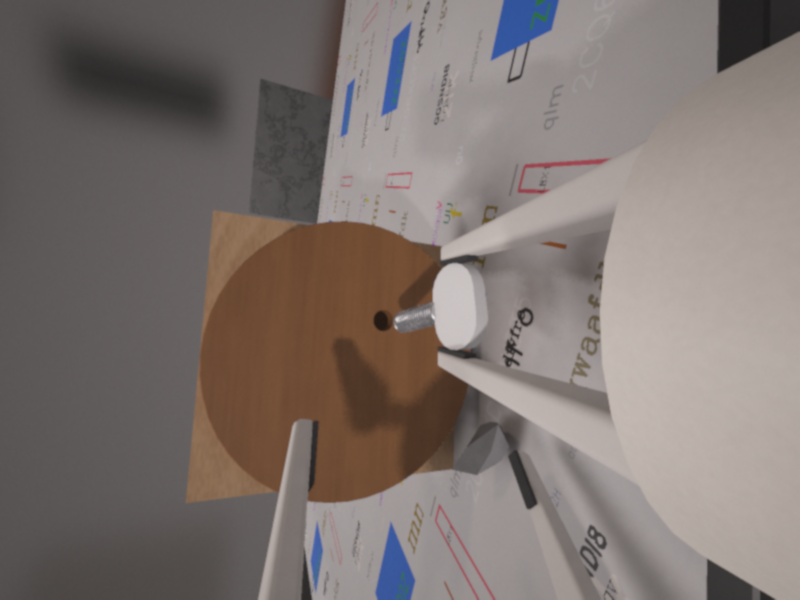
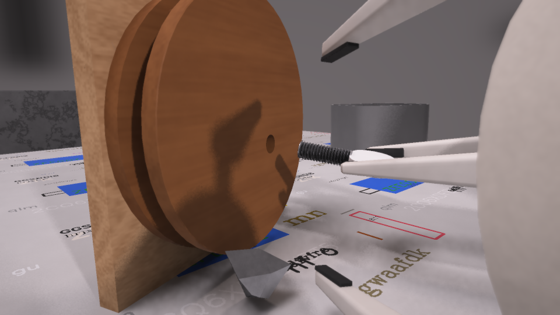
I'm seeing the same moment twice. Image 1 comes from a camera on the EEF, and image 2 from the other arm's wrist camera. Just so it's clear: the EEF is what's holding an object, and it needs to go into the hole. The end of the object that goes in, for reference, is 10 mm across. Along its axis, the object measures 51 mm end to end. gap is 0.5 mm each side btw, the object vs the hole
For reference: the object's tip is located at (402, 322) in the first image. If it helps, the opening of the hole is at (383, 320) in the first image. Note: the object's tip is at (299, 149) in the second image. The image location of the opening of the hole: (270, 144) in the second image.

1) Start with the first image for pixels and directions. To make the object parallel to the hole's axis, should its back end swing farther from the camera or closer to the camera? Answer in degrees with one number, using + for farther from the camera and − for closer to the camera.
-10
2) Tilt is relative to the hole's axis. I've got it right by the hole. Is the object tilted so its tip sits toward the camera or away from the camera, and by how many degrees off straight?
Tip toward the camera, 10°
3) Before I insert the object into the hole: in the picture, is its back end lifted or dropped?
Lifted
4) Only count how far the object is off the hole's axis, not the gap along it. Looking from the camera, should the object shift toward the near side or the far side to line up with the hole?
Near side
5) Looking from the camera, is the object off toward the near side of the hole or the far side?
Far side
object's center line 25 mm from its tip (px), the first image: (435, 312)
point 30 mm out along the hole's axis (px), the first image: (408, 319)
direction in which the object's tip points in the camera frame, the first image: [-0.55, 0.20, 0.81]
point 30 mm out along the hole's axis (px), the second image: (319, 146)
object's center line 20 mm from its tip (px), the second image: (335, 156)
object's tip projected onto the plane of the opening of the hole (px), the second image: (269, 147)
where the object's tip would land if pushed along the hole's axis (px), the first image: (387, 322)
